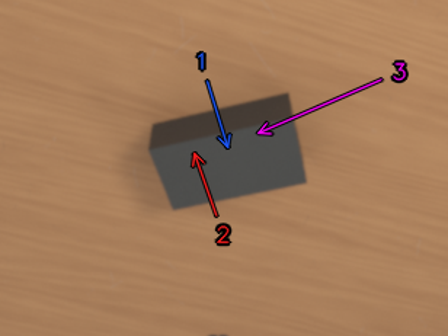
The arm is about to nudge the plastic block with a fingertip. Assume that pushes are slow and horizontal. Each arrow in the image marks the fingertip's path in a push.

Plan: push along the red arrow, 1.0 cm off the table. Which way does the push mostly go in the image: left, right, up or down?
up

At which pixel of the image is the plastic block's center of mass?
(229, 153)

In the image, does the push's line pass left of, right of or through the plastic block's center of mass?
Left of it

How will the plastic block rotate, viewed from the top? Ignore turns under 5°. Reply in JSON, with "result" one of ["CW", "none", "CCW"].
{"result": "CW"}
